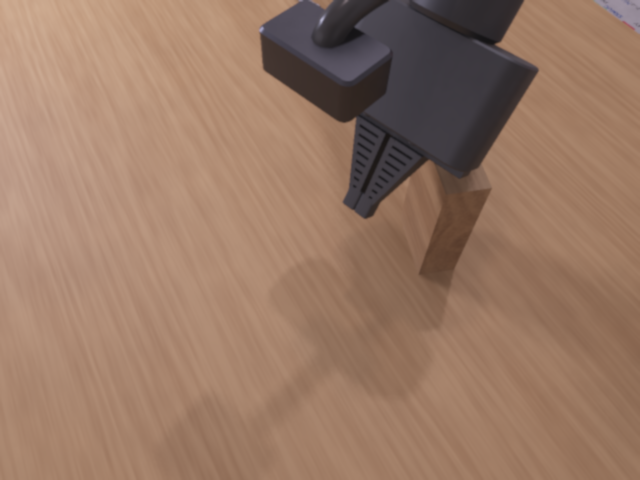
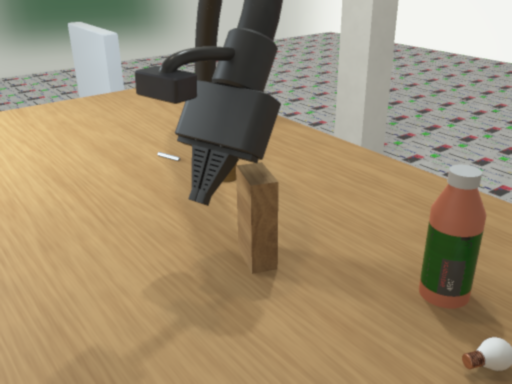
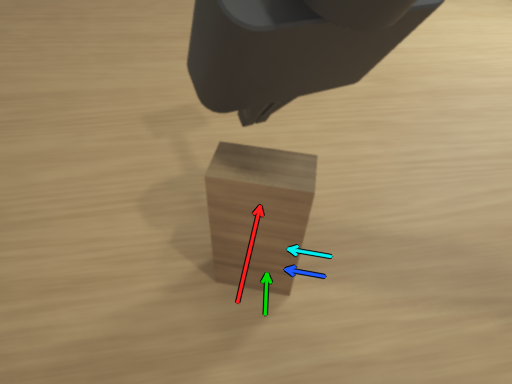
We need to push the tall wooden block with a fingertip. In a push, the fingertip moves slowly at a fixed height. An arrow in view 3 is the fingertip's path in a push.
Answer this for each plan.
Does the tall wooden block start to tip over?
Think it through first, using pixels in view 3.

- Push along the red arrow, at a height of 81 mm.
Center of mass: (259, 228)
Path: (237, 302) to (260, 206)
The push is 81 mm up, and the edge of the base is 16 mm past the center of mass.
Tipping takes table friction over about 0.2, and most tables have more.
Answer: Yes.
